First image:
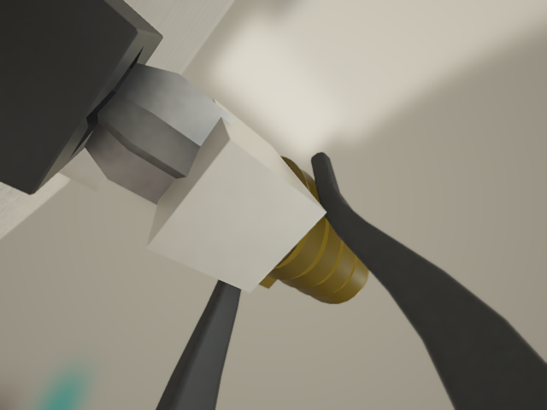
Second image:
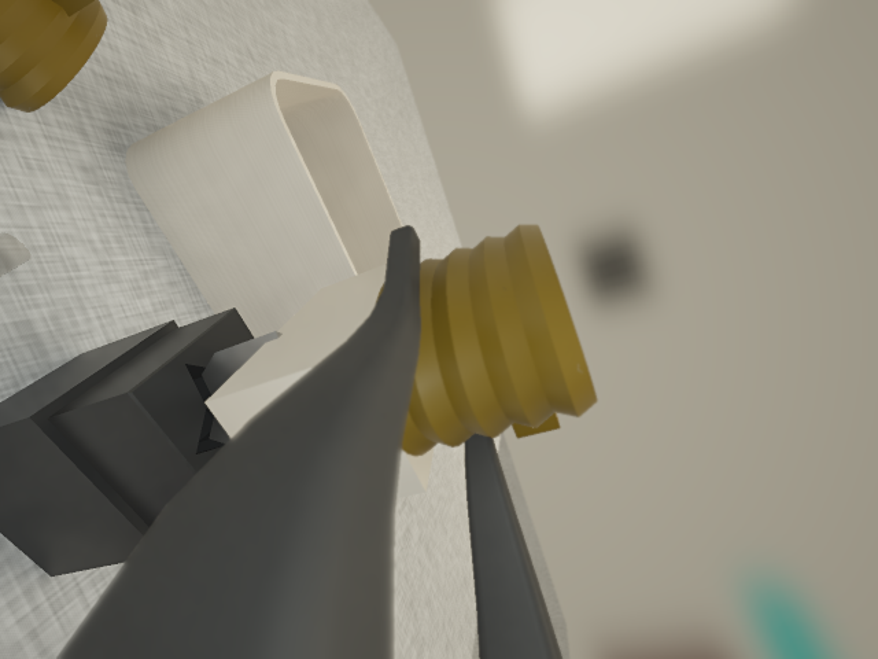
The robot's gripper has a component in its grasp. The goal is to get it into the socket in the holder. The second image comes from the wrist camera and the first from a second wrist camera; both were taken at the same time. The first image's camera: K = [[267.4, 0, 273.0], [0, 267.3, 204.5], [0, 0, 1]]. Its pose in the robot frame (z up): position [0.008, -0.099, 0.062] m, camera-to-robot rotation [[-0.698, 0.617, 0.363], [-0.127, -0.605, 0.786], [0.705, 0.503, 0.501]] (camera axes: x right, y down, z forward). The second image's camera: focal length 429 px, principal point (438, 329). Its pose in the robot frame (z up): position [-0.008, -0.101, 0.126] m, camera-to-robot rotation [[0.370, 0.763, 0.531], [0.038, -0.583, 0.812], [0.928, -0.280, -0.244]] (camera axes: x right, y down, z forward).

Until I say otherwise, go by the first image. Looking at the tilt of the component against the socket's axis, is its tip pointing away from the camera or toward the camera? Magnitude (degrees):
Away, 1°
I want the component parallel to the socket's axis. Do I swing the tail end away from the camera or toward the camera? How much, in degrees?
Away, 1°
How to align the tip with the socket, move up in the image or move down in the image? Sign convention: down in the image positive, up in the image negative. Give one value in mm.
0.0
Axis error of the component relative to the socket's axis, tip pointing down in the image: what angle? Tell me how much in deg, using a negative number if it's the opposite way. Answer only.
1
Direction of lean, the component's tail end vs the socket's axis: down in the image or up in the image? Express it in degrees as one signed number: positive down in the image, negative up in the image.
-1
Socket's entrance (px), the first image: (110, 101)
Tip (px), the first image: (113, 103)
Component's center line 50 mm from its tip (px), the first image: (274, 210)
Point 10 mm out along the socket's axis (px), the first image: (152, 130)
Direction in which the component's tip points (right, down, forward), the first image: [-0.72, -0.49, -0.49]
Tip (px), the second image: (238, 405)
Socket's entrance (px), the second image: (236, 405)
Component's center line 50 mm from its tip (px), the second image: (439, 342)
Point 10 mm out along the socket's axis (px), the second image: (273, 395)
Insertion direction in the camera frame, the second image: [-0.93, 0.28, 0.24]
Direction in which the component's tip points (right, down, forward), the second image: [-0.92, 0.30, 0.26]
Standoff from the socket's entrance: 0.6 mm
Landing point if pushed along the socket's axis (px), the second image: (236, 406)
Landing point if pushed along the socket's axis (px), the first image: (110, 101)
